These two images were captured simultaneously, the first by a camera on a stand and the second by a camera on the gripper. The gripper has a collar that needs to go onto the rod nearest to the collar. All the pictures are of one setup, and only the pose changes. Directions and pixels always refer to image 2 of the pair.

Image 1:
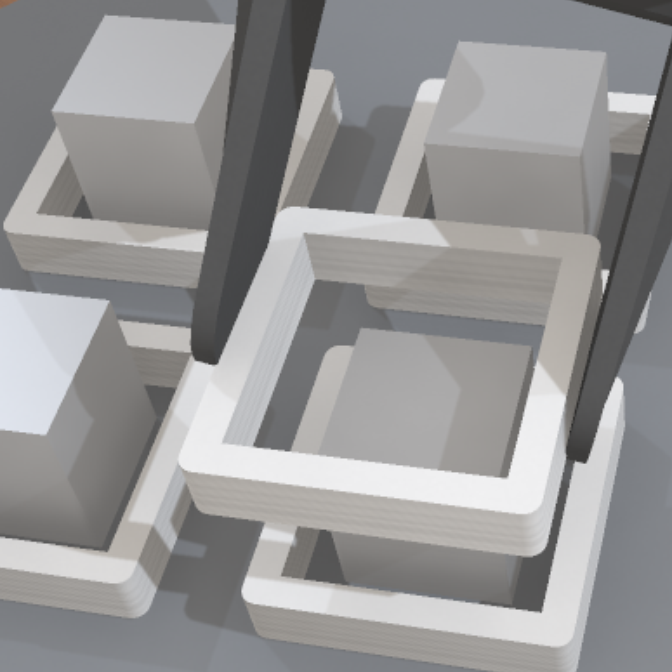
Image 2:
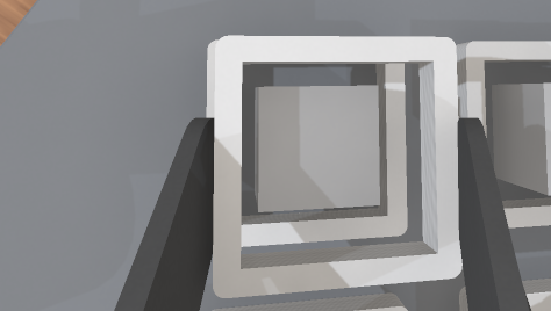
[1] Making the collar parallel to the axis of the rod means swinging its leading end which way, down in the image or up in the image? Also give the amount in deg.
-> 0 degrees
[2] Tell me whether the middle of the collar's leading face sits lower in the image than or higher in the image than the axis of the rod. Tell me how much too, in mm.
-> Lower, 1 mm
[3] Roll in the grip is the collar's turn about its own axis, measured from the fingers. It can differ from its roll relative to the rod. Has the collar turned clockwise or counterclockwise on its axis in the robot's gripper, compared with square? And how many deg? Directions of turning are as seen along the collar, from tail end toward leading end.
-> Counterclockwise, 1 degree
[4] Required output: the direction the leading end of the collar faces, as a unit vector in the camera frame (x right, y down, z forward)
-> [-0.22, 0.10, 0.97]
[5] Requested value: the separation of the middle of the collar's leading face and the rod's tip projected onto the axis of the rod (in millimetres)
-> 0 mm

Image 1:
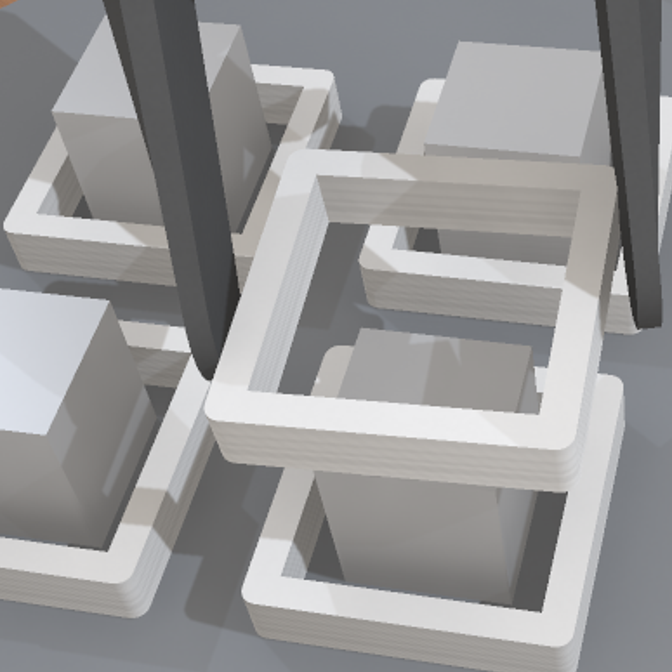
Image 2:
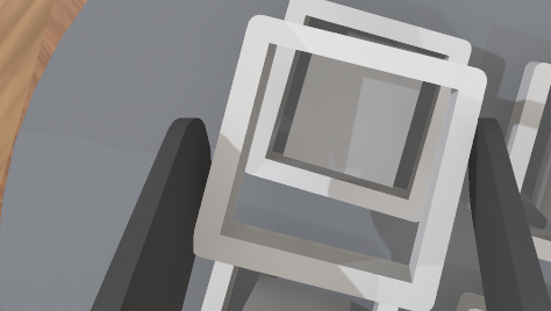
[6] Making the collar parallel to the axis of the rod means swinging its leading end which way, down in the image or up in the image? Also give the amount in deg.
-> Up, 2 degrees
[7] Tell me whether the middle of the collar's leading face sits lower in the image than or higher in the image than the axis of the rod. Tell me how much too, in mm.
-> Lower, 6 mm
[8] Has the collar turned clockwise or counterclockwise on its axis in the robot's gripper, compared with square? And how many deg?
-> Clockwise, 14 degrees
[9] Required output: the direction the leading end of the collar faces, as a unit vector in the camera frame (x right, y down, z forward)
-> [0.00, 0.05, 1.00]
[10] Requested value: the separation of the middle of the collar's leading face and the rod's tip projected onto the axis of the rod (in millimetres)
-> 7 mm

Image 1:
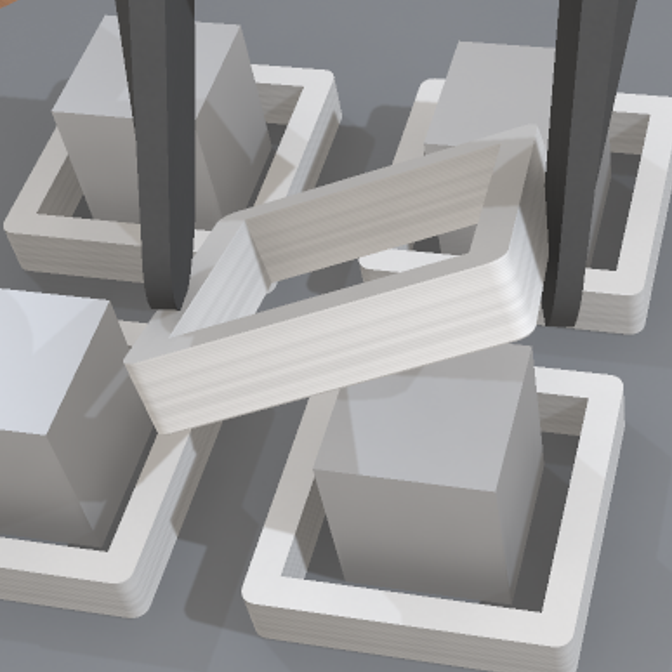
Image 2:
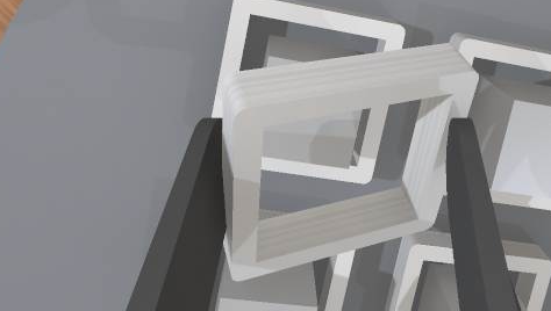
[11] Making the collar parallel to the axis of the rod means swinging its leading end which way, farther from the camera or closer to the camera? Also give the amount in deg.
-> Farther, 28 degrees
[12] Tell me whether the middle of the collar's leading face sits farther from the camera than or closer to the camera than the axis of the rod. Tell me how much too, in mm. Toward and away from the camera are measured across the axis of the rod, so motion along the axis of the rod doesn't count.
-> Farther, 1 mm
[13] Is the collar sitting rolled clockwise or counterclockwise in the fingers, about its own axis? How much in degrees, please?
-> Clockwise, 9 degrees
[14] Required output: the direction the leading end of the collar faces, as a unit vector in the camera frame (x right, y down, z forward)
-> [-0.39, -0.56, 0.73]
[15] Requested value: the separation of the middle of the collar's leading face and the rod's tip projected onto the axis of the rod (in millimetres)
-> 21 mm

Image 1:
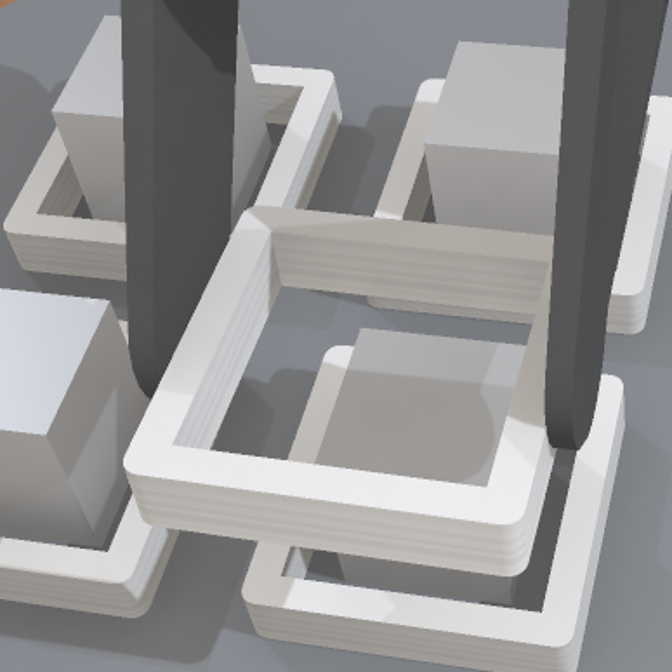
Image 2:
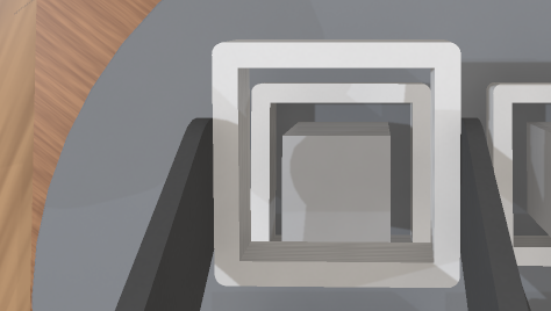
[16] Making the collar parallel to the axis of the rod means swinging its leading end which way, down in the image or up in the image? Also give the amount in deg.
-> Down, 4 degrees
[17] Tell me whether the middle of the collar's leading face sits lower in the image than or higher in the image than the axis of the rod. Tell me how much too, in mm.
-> Higher, 10 mm
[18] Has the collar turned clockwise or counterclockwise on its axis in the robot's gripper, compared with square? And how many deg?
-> 0 degrees
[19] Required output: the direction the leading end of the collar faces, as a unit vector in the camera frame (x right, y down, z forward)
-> [0.02, -0.04, 1.00]
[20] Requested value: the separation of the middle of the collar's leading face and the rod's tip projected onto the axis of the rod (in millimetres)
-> 14 mm
